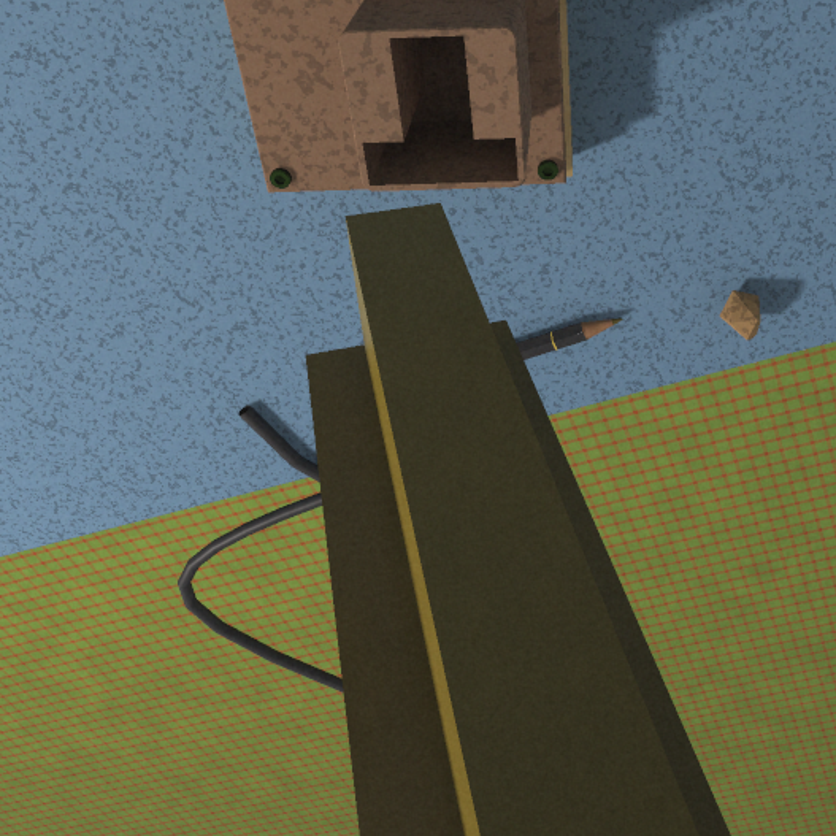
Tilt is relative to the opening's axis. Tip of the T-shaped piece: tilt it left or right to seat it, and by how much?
Right by 16°
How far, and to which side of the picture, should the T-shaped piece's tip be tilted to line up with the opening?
16° to the right
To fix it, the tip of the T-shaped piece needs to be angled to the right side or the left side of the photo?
It needs to be angled to the right side.
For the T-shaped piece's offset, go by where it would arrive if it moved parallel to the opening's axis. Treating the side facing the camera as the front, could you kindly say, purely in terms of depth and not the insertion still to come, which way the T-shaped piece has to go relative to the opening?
Toward the front
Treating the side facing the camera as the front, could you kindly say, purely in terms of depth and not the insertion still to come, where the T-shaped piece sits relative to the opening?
Behind it
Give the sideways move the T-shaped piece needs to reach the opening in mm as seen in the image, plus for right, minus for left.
-5 mm
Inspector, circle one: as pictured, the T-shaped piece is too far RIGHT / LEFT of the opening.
Right
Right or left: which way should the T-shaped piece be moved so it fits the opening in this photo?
left
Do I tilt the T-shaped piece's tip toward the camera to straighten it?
Yes.
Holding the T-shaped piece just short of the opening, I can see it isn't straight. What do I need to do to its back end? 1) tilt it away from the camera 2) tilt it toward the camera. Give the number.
1
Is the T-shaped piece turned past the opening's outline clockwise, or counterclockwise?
clockwise
